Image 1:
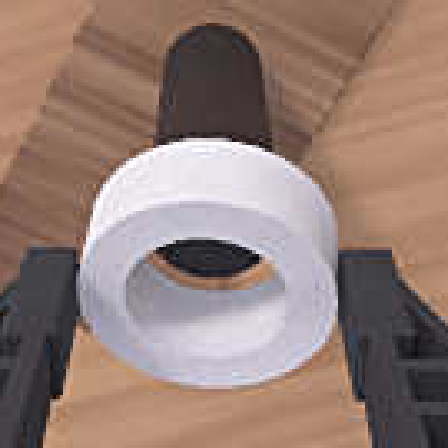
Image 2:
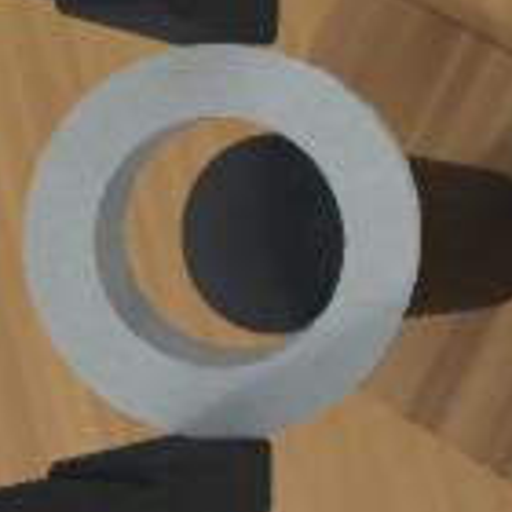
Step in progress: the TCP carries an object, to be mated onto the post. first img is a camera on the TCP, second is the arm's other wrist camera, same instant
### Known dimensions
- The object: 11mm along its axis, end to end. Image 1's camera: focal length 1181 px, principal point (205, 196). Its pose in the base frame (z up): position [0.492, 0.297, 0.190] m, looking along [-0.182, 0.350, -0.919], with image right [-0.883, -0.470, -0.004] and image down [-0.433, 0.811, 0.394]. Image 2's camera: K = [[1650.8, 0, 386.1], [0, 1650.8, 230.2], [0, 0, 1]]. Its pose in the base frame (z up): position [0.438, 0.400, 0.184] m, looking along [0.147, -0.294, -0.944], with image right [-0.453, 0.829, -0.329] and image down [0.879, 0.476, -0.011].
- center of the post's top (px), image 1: (213, 218)
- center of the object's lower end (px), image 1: (214, 235)
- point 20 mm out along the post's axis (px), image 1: (213, 292)
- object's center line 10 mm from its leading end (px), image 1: (207, 293)
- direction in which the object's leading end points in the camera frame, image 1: [0.08, -0.64, 0.77]
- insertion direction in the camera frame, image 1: [0.00, -0.39, 0.92]
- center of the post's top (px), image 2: (271, 233)
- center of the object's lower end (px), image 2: (239, 232)
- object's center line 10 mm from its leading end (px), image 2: (221, 241)
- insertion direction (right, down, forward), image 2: [0.33, 0.01, 0.94]
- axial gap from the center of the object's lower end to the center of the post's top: 6 mm
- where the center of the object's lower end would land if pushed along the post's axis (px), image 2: (268, 233)
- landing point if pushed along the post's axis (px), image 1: (213, 215)

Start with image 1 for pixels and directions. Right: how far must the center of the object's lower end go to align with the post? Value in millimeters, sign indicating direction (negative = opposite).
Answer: 0

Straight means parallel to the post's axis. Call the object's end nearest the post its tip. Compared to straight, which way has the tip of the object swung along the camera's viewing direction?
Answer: Toward the camera

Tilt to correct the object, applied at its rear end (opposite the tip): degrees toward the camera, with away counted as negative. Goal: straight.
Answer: 16°

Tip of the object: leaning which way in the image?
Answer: Right

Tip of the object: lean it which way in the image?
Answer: Left

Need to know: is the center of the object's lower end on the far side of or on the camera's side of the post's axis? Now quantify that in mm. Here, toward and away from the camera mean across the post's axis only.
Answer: 0 mm

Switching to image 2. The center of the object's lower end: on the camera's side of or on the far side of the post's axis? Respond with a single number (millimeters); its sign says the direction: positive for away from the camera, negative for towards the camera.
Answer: 0

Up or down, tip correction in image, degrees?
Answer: Down 4°

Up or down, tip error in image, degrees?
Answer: Up 4°
